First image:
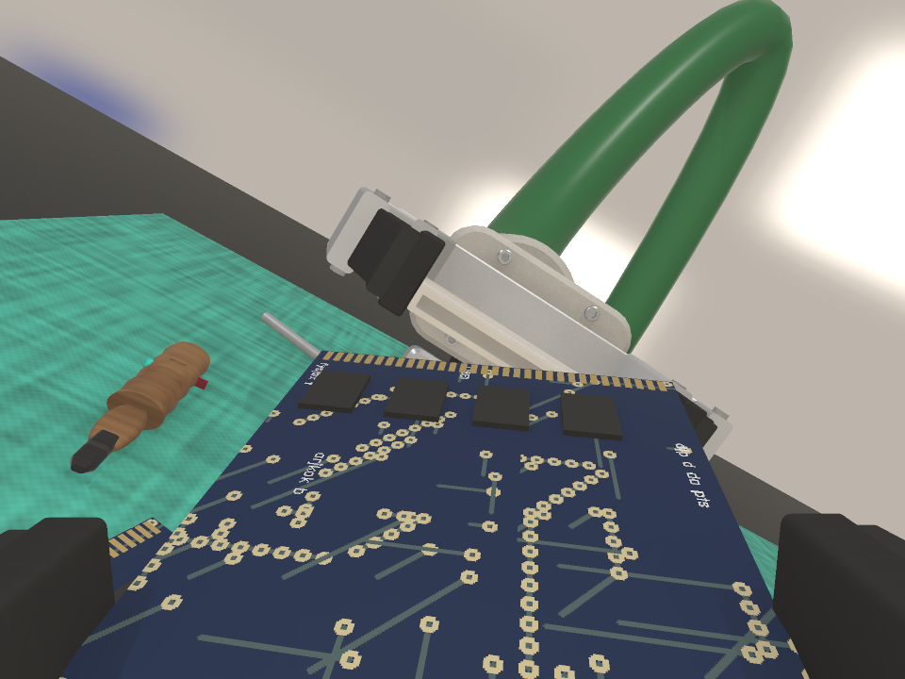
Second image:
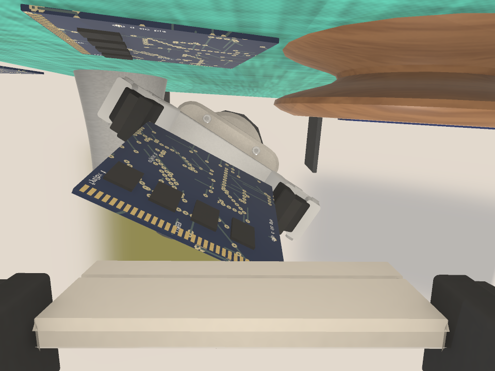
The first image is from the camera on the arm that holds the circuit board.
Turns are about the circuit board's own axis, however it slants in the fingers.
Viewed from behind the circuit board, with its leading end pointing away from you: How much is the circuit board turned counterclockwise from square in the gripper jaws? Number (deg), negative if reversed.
-2
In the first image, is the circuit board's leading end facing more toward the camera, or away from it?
away
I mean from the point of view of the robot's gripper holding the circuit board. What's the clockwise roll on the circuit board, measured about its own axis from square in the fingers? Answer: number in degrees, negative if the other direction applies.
2
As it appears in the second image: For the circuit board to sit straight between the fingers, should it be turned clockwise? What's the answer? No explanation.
yes
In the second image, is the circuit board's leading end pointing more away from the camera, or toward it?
toward
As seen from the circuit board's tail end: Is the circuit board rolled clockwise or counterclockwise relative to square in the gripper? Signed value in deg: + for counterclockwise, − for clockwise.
-2
